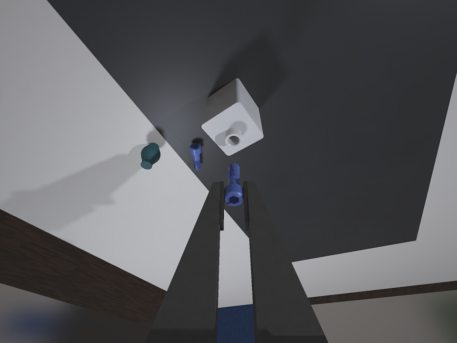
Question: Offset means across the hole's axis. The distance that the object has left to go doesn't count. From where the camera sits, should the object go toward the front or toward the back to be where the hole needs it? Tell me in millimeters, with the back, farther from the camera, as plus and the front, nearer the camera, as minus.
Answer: -3.6 mm
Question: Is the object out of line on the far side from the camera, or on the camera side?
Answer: On the far side from the camera, 3.6 mm.
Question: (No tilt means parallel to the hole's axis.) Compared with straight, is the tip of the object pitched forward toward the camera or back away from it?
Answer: The tip is pitched back away from the camera.
